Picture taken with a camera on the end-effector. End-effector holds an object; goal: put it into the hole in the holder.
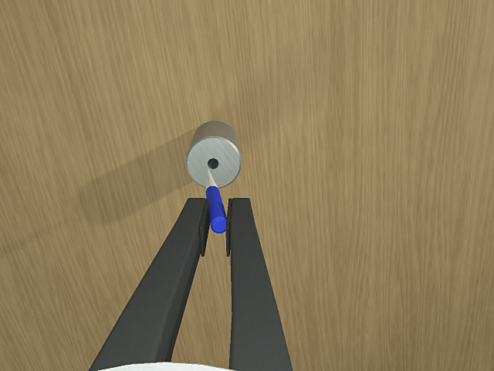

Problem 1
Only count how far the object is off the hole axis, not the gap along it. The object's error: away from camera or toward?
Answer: Away from the camera.
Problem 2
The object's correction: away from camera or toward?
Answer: Toward the camera.
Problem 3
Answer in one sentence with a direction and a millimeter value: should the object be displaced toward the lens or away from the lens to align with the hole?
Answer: It should be displaced 2.0 mm toward the lens.
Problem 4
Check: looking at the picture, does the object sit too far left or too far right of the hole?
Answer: Too far left
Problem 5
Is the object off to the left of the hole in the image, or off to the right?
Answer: It's off to the left.
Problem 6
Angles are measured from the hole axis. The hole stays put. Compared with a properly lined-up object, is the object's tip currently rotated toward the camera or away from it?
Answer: The tip is rotated 6° away from the camera.
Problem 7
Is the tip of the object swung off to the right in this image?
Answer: No.
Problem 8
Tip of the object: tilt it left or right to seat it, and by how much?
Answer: Right by 5°
